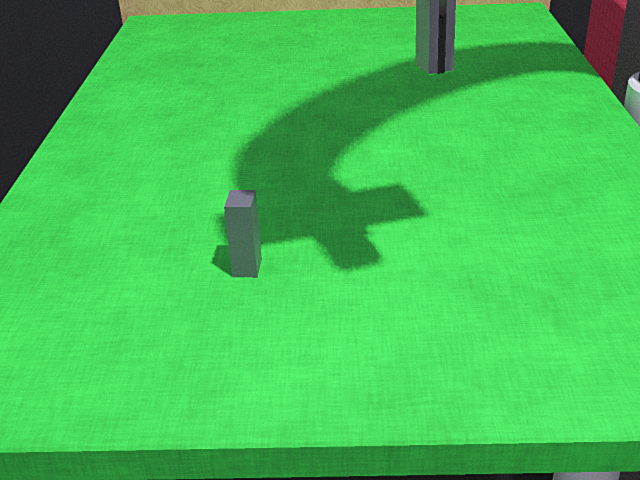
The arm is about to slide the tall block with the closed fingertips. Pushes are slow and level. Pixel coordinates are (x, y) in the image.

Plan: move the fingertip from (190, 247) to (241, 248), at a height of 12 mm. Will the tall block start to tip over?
No.
